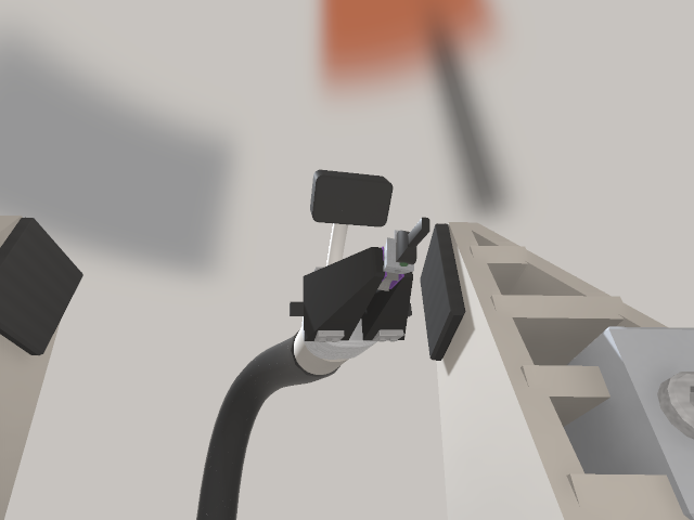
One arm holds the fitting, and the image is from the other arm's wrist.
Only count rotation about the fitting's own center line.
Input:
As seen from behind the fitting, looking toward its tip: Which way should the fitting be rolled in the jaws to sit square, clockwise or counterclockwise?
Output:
Clockwise
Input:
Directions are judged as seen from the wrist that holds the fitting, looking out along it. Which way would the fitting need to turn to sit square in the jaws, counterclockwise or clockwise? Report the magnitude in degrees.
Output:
Clockwise, 8 degrees
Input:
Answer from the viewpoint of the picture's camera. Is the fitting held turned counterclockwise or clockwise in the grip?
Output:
Clockwise
